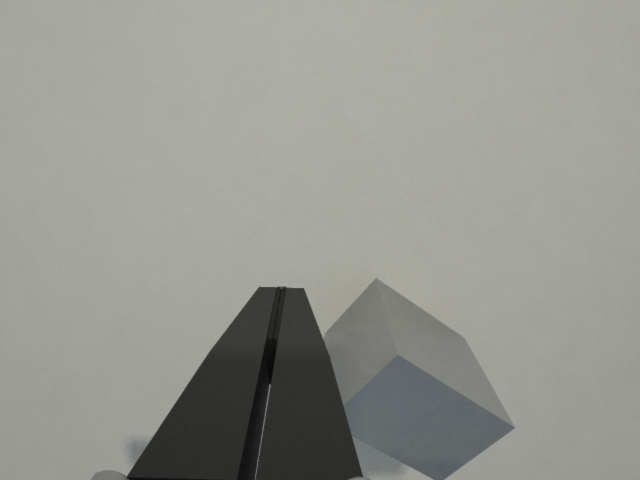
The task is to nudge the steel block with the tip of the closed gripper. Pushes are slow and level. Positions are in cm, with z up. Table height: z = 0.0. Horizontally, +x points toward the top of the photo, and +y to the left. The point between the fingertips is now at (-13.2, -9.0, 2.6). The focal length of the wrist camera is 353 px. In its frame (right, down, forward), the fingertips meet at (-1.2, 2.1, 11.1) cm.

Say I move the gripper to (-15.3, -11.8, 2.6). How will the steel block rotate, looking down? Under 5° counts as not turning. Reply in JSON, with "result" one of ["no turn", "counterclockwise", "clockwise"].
{"result": "no turn"}
